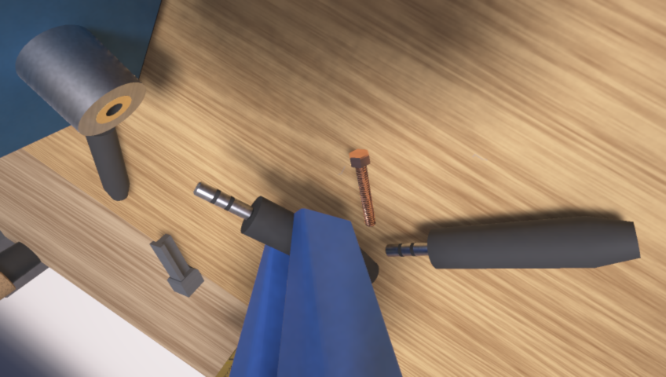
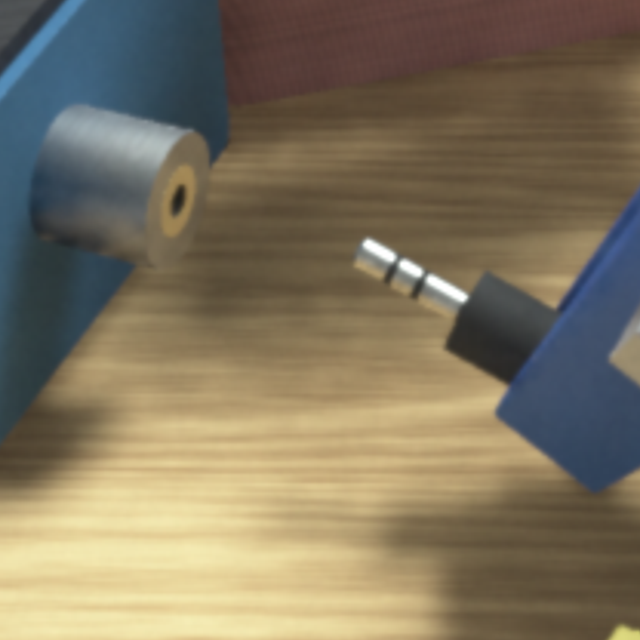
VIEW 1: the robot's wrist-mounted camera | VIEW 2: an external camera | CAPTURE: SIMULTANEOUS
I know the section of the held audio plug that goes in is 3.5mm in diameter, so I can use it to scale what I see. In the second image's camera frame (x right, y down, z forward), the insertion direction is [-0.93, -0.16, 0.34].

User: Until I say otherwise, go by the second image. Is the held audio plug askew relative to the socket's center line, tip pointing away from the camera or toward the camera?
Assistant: Toward
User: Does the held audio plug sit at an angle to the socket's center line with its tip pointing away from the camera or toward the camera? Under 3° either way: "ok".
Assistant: Toward
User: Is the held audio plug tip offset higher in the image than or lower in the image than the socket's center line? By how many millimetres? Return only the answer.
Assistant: 0 mm
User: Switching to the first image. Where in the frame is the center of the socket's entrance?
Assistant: (114, 109)
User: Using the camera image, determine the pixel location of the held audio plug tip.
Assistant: (195, 186)
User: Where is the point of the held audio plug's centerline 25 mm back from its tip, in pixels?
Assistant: (289, 233)
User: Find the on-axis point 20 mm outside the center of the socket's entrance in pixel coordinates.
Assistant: (184, 177)
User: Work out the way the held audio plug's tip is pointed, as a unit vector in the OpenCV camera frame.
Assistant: [-0.79, -0.47, -0.39]
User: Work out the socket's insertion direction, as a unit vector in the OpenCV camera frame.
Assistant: [-0.68, -0.71, -0.15]
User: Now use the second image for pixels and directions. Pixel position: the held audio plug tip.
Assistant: (358, 249)
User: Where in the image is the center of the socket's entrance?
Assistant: (178, 200)
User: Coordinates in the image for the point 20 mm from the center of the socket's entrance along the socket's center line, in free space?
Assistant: (334, 239)
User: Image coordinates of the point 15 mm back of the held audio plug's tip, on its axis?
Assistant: (473, 314)
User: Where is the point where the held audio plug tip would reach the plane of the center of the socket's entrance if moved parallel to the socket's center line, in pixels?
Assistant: (177, 204)
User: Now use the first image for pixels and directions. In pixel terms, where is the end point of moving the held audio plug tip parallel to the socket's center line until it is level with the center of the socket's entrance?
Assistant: (115, 109)
